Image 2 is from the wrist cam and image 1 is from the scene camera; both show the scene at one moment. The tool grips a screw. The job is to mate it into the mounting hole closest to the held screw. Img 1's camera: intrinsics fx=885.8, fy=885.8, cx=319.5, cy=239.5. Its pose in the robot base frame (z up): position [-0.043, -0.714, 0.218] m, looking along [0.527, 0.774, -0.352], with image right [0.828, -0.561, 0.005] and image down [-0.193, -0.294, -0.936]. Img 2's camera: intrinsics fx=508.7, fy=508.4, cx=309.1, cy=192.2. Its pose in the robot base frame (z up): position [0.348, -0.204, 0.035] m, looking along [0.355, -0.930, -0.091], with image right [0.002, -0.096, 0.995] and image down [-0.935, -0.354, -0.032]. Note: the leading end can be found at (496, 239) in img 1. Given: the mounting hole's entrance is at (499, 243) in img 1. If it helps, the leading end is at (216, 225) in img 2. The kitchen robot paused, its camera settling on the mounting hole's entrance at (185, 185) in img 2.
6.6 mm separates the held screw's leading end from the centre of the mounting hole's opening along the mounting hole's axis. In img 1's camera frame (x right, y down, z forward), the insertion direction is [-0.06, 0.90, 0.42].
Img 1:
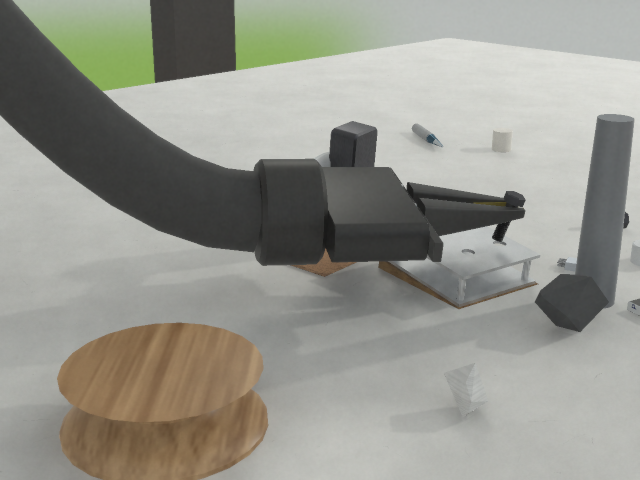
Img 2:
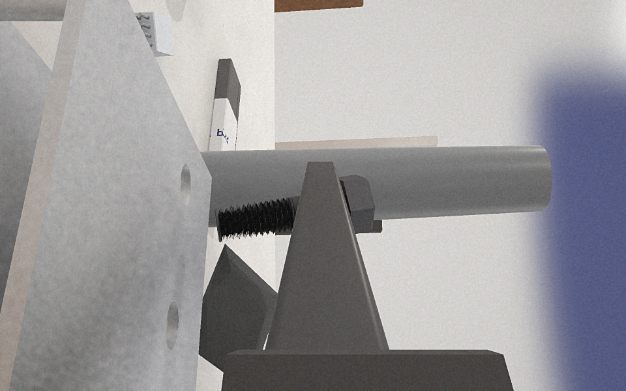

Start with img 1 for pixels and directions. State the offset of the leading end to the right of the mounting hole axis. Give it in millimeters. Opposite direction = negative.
-2
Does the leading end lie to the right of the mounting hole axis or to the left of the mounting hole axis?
Left
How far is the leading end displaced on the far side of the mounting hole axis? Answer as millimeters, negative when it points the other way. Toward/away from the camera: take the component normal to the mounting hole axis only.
-9
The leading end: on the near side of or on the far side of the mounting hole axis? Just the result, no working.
Near side
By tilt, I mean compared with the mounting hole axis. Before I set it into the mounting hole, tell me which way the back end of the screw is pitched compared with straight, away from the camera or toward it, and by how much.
Away from the camera by 4°
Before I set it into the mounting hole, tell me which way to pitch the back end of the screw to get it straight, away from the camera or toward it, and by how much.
Toward the camera by 4°
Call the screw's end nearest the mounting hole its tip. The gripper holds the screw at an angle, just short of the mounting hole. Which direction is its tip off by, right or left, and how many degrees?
Left, 14 degrees
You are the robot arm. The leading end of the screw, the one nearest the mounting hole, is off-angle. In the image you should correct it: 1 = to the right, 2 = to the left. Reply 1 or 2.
1
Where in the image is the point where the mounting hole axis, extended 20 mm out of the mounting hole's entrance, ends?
(503, 217)
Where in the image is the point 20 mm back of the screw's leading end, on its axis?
(508, 213)
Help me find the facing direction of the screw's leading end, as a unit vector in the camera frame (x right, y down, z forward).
[-0.30, 0.87, 0.40]
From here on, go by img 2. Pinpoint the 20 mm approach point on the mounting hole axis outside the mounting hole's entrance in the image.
(277, 185)
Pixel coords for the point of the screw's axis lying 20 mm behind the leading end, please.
(304, 211)
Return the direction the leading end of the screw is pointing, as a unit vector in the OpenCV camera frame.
[-0.97, 0.14, -0.19]
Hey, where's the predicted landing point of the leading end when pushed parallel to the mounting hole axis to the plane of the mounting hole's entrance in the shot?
(186, 225)
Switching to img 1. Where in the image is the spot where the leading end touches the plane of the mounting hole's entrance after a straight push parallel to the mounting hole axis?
(495, 247)
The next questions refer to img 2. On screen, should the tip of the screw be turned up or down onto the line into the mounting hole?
up
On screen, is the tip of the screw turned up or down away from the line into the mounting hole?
down
